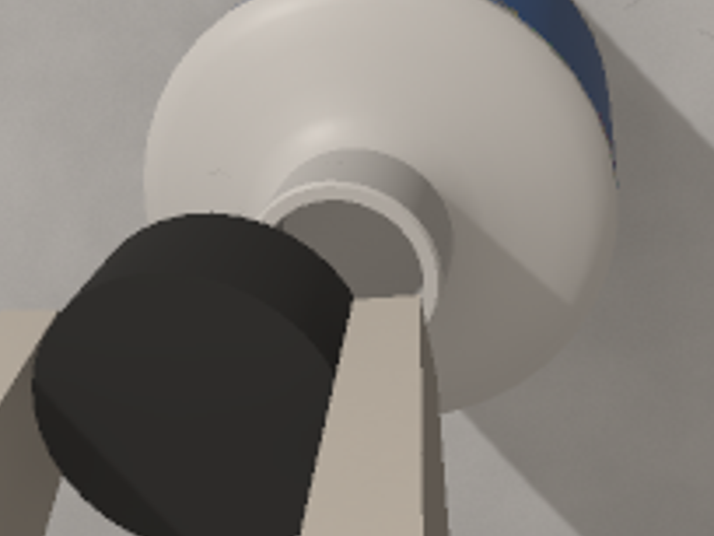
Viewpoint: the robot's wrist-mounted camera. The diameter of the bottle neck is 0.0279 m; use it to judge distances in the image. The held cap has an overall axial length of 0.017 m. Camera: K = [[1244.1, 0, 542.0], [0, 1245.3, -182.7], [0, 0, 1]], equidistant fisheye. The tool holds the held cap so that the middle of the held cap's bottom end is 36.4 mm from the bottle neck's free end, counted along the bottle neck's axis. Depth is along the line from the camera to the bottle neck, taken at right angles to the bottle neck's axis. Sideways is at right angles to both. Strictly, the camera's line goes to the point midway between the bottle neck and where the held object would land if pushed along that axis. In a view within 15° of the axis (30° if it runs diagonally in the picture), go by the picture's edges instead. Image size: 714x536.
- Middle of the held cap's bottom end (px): [226, 348]
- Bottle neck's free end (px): [340, 277]
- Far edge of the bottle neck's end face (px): [299, 350]
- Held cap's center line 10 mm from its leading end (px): [204, 390]
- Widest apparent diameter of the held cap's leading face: 296 px
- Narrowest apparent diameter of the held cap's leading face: 247 px
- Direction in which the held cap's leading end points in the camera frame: [-0.01, -0.03, 1.00]
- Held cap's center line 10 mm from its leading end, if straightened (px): [201, 390]
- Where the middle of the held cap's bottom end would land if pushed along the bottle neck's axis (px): [298, 233]
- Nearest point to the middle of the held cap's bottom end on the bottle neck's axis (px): [280, 402]
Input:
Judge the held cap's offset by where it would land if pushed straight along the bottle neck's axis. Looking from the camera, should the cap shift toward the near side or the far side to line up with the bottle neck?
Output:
Far side
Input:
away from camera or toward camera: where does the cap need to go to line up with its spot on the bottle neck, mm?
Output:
away from camera, 2.9 mm
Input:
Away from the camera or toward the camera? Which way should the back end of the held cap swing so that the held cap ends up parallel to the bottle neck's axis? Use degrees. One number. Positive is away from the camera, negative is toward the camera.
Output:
1
